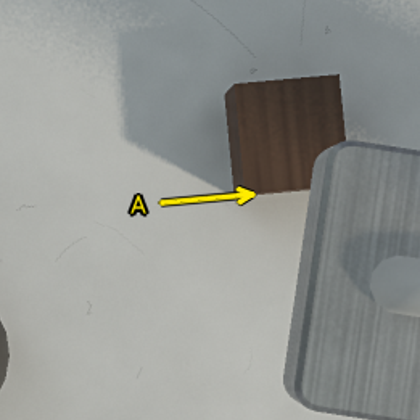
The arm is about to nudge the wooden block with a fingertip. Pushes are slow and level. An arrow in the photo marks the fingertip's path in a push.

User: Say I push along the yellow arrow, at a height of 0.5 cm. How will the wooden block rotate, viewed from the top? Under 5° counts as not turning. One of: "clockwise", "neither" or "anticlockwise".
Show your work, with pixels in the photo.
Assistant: The push goes from (161, 202) to (252, 194).
In the photo, it goes mostly right.
The center of mass is at (284, 137). Projected to the push's height, it's at (279, 140).
The push's line passes below the center of mass.
Pushing right, below the center of mass, turns it counterclockwise.
Answer: anticlockwise
